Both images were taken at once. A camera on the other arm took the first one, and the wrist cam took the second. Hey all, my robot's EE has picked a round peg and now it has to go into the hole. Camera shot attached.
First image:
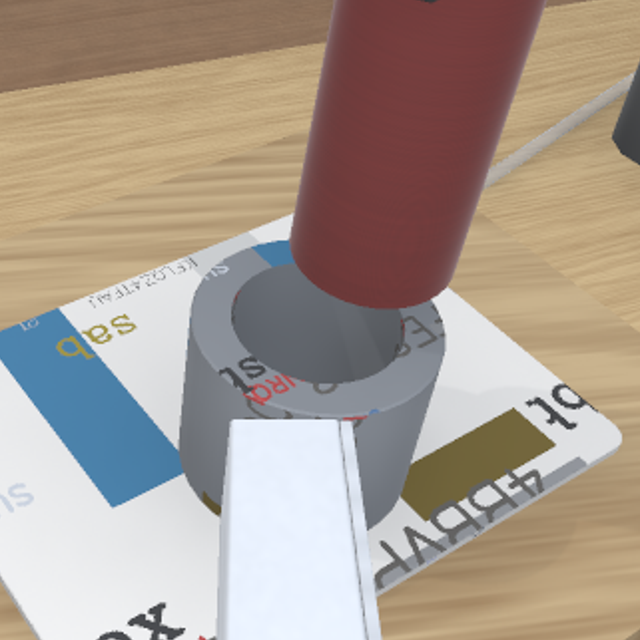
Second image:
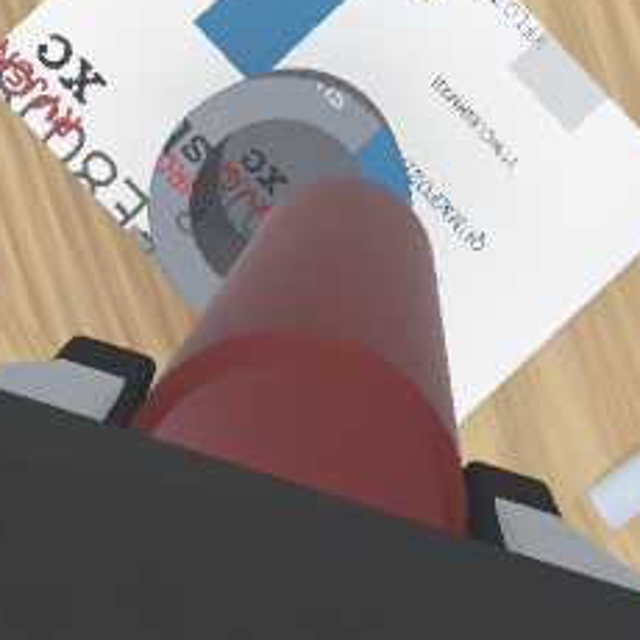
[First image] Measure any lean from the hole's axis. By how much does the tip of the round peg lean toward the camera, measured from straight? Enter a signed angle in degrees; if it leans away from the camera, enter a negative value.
-2.9°

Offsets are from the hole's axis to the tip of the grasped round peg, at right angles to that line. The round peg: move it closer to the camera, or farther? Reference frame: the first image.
Closer

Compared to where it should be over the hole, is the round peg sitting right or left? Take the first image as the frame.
right
